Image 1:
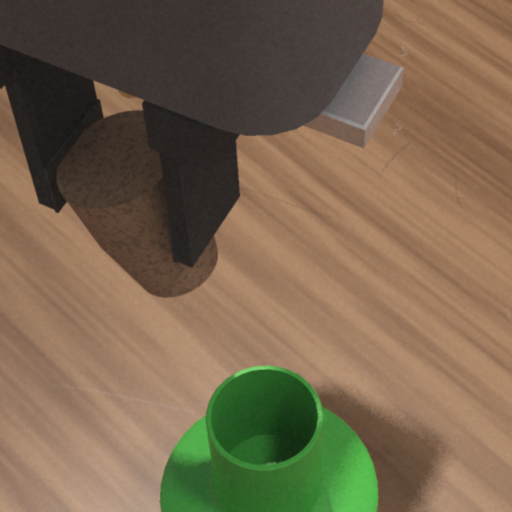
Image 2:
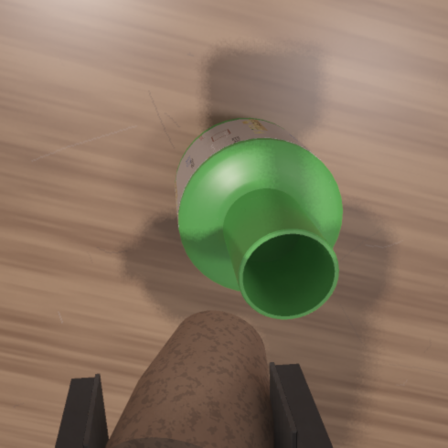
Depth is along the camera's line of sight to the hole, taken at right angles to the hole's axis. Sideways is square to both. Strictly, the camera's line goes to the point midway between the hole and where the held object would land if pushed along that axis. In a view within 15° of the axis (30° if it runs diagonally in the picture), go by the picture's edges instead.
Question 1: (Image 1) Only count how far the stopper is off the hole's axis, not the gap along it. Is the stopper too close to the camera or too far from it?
Too far
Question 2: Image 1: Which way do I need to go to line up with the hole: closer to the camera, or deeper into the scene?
Closer to the camera.
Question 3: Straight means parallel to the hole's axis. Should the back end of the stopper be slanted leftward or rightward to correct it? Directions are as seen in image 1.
It should be slanted rightward.
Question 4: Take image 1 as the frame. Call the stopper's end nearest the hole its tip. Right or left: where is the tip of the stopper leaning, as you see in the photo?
right
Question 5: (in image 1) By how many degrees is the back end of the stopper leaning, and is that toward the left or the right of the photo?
14.9°, toward the left.
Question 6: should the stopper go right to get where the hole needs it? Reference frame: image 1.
yes
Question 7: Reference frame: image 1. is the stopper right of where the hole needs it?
no
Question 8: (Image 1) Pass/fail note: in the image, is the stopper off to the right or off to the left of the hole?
Off to the left
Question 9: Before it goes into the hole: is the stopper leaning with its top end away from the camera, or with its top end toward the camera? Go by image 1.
away
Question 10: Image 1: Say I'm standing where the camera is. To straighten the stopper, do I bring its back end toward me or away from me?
Toward
